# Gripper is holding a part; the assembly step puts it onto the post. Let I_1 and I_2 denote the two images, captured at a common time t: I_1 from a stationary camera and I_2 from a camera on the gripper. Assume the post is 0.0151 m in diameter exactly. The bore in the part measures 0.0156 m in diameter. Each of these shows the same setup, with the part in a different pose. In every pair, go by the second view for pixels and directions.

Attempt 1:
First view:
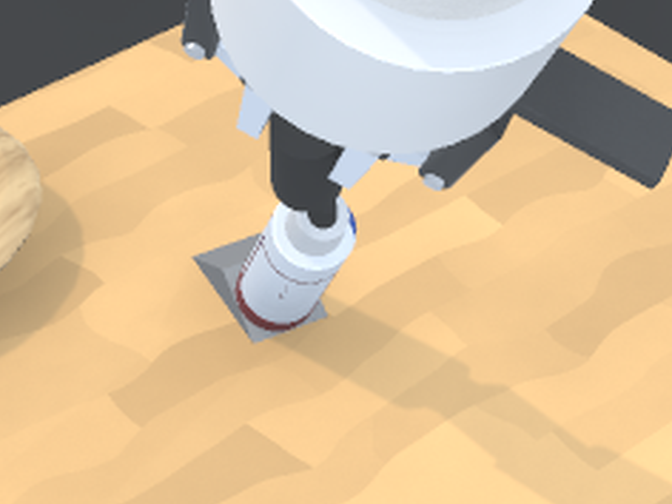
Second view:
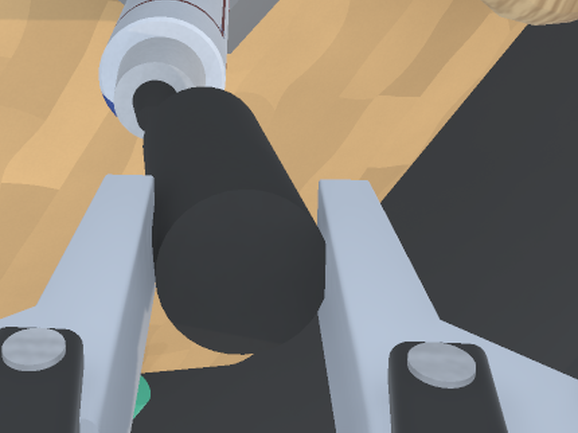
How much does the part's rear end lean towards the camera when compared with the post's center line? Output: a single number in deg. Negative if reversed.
9
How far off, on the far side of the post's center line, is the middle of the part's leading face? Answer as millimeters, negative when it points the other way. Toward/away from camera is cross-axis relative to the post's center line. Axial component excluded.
1.7
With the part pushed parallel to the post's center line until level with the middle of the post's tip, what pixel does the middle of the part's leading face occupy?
(202, 139)

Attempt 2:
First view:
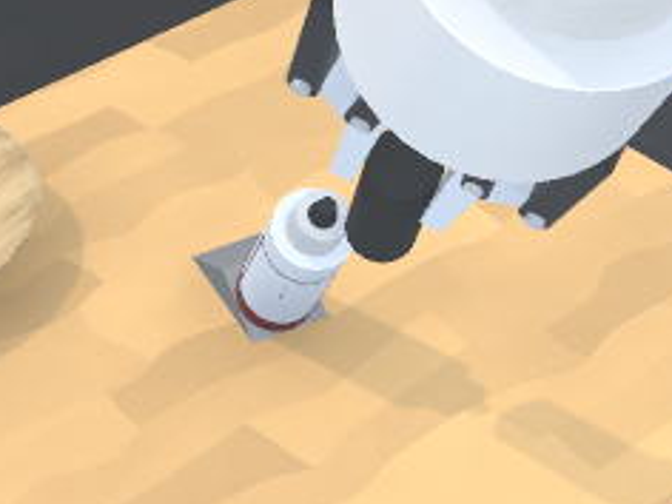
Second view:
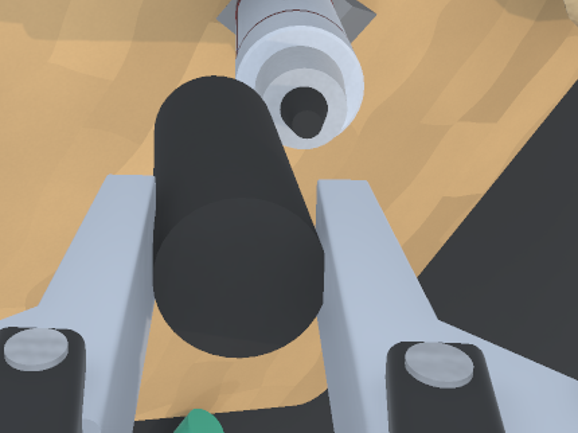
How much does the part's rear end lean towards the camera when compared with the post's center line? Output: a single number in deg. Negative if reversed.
1
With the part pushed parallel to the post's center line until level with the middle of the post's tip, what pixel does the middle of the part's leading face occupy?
(213, 126)

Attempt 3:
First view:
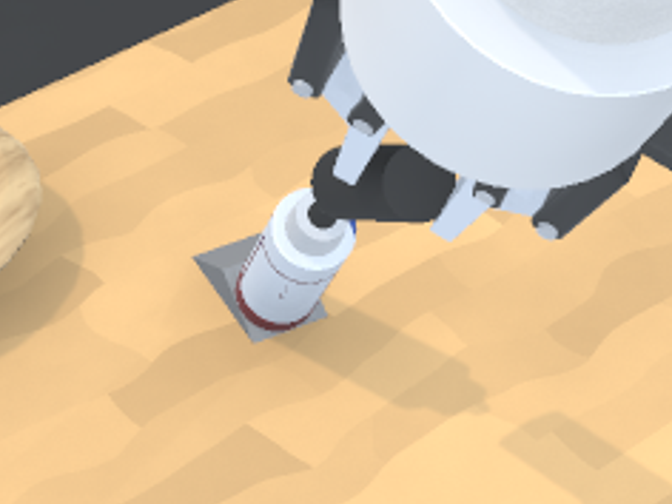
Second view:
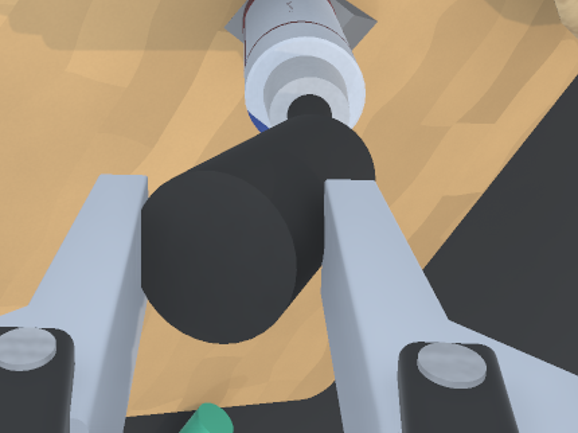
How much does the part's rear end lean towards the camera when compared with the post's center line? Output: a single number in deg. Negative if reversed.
15
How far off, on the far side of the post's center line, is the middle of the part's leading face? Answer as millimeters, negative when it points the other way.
1.4
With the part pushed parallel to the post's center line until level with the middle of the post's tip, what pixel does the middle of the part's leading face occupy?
(307, 139)
